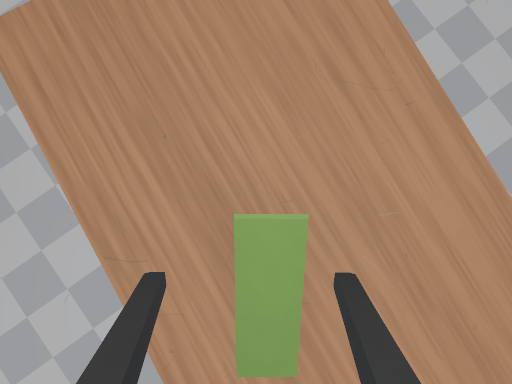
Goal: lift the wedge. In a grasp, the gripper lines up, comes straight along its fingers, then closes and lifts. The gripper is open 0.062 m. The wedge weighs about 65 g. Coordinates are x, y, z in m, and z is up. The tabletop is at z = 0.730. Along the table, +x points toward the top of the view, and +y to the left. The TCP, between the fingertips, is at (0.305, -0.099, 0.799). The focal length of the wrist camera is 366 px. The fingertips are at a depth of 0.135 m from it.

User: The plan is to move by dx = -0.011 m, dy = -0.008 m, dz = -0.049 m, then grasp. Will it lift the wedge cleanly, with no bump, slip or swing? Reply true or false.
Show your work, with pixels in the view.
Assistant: Open fingertips: (204, 287) and (329, 287)
Their height above the table: 0.021 m
Way in: clear.
The fingers overlap it by 0.008 m from their tips.
Width at the pads: 0.031 m
Once gripped, the pads press on it head-on.
Weight: about 65 g
Center of mass: (267, 275)
The pads can hold that.
Answer: true
